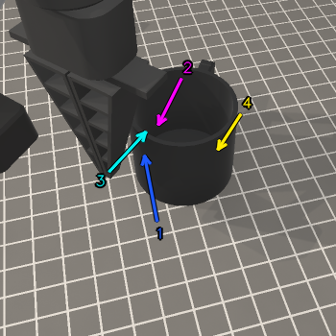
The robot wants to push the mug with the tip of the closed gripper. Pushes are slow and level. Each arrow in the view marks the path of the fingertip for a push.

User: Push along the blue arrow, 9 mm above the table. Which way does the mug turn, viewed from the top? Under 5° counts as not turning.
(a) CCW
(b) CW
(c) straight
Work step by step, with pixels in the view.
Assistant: The push goes from [157, 220] to [144, 156].
In the view, it goes mostly up.
The center of mass is at [185, 136]. Projected to the push's height, it's at [185, 153].
The push's line passes left of the center of mass.
Pushing up, left of the center of mass, turns it clockwise.
Answer: b
